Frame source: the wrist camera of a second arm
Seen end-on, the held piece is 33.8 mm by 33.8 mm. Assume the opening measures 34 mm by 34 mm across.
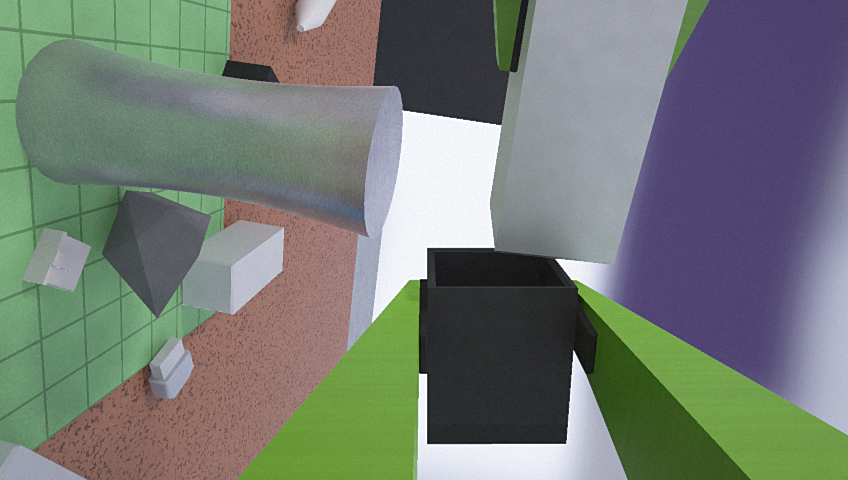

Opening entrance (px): (494, 265)
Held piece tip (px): (545, 234)
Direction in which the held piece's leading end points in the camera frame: [-0.09, 0.89, 0.45]
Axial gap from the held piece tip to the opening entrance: 6 mm
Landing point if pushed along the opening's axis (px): (544, 252)
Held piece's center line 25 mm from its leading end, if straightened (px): (550, 152)

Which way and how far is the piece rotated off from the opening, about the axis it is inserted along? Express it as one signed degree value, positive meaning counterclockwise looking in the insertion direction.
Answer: -3°

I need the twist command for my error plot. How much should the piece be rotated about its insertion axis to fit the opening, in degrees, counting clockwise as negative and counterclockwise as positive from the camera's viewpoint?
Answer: 3°

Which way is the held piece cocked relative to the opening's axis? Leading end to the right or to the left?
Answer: Left

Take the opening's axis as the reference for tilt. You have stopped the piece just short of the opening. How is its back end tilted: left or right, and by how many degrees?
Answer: Right, 7°

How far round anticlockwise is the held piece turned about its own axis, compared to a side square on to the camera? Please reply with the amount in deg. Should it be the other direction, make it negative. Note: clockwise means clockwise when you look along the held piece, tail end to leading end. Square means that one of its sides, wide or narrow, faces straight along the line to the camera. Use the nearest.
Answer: 13

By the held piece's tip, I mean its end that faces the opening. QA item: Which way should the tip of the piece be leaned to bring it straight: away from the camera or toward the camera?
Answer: The tip should be leaned 11° toward the camera.

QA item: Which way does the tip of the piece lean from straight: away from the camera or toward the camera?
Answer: The tip leans 11° away from the camera.

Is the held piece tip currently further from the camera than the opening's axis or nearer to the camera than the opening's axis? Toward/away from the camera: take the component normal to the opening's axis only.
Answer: Further
